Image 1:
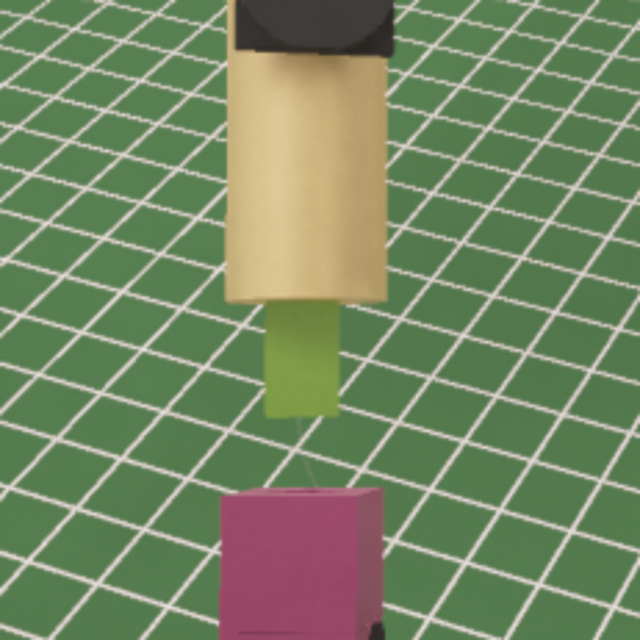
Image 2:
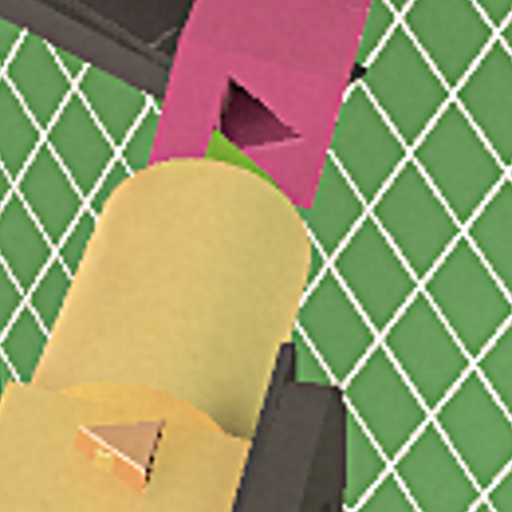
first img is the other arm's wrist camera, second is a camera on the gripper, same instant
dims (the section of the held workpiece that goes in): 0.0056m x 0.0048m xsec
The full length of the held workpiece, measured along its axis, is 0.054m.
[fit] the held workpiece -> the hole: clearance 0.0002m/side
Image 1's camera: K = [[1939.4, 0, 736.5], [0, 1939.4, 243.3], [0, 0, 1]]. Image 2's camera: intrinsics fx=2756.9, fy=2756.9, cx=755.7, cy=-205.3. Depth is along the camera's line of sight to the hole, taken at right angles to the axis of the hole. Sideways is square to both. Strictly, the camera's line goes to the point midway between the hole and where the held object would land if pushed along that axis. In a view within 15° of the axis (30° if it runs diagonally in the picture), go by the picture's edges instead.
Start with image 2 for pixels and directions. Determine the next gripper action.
It's lined up and straight, so slide it straight in.
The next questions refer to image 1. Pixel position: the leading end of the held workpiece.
(306, 417)
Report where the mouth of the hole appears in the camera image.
(305, 491)
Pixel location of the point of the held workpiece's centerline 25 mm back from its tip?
(307, 89)
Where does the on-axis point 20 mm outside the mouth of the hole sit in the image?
(307, 227)
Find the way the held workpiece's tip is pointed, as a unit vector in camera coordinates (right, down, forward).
[0.02, 1.00, -0.07]
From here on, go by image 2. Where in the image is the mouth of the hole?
(246, 125)
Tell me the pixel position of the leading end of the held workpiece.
(230, 170)
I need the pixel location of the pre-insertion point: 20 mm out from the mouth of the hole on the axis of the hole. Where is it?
(185, 297)
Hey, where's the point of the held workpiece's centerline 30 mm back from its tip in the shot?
(130, 460)
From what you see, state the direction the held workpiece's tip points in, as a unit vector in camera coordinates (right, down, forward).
[0.00, -0.38, 0.92]
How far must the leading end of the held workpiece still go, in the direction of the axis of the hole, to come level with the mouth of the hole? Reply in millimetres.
5.6 mm
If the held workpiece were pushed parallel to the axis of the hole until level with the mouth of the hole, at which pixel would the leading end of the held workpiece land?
(246, 126)
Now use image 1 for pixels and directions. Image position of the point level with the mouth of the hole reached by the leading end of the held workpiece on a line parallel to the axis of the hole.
(306, 491)
